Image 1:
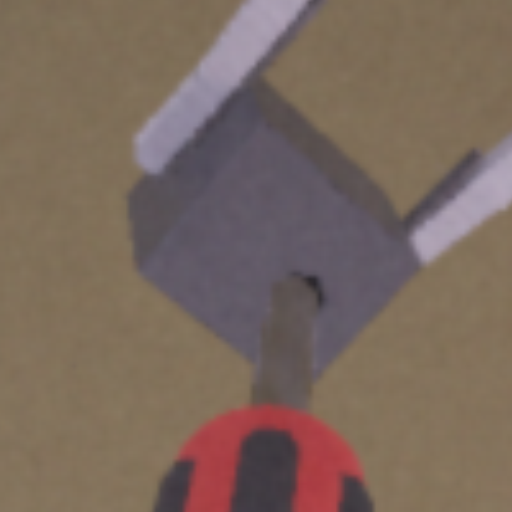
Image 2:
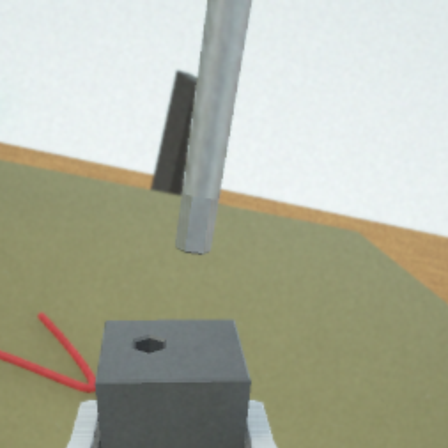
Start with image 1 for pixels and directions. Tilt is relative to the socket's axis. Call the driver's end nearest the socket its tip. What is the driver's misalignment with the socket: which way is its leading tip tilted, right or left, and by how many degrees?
Right, 10 degrees
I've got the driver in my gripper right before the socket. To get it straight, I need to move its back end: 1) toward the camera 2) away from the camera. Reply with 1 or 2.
2
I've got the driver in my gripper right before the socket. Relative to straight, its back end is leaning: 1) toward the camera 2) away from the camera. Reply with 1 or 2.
1
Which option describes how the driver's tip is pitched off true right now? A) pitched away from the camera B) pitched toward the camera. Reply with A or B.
A
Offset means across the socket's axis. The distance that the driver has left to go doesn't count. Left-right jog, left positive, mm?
-1.0 mm
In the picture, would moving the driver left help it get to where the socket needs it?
No
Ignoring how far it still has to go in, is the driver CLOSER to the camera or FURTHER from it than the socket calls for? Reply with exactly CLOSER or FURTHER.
CLOSER
